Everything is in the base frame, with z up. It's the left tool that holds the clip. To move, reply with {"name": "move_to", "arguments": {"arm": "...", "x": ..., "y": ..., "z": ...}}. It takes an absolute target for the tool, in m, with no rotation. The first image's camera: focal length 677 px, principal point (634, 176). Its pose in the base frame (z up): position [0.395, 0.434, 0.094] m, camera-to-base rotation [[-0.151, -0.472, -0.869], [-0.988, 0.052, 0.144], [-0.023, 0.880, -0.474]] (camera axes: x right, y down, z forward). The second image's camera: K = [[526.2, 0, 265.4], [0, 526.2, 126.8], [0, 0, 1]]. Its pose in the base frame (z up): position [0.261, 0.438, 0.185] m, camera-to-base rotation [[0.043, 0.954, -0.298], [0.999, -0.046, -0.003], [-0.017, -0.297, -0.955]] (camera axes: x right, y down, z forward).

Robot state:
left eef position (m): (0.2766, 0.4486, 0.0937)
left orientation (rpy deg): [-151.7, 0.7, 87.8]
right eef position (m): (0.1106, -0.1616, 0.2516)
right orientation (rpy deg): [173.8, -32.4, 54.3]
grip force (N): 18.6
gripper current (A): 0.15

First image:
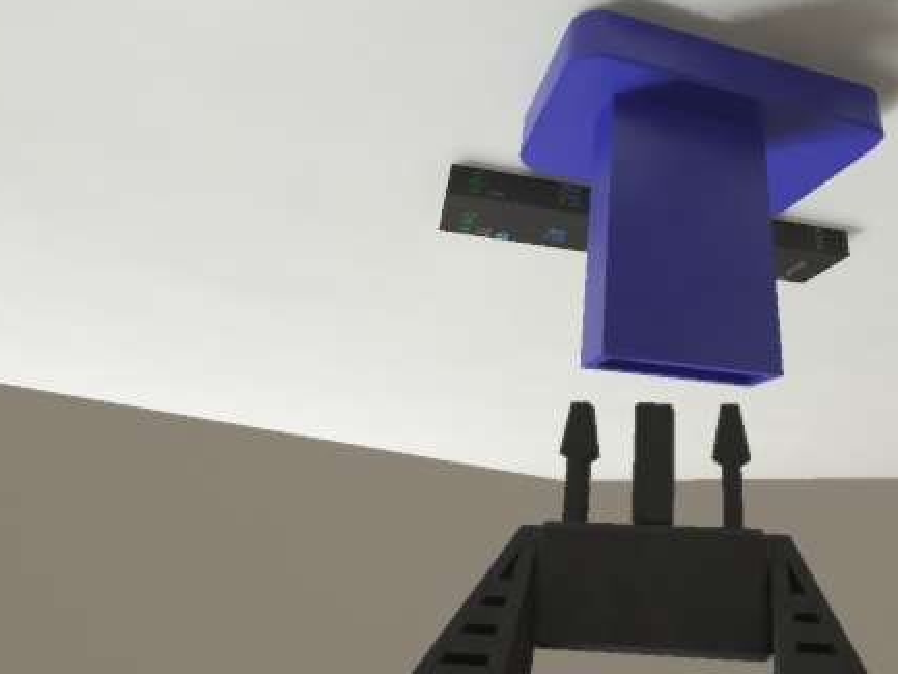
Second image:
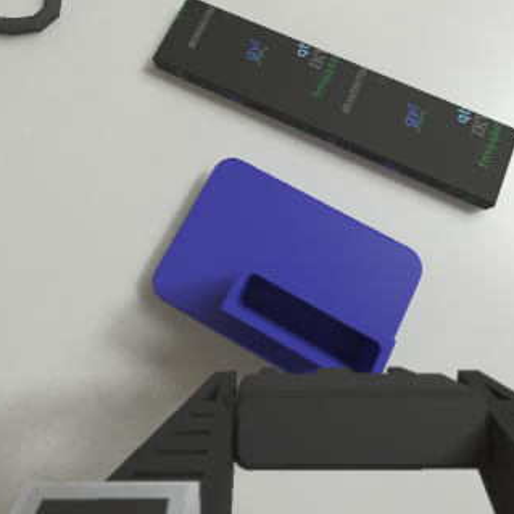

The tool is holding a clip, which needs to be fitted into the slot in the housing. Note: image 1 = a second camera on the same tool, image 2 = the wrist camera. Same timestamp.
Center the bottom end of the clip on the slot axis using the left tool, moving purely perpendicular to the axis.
{"name": "move_to", "arguments": {"arm": "left", "x": 0.2659, "y": 0.4450, "z": 0.0937}}

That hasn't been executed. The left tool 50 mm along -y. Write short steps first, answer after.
Now at (0.2766, 0.4486, 0.0937)
Move by (0.0000, -0.0500, 0.0000)
x: 0.2766 + 0.0000 = 0.2766
y: 0.4486 - 0.0500 = 0.3986
z: 0.0937 + 0.0000 = 0.0937
Final answer: {"name": "move_to", "arguments": {"arm": "left", "x": 0.2766, "y": 0.3986, "z": 0.0937}}
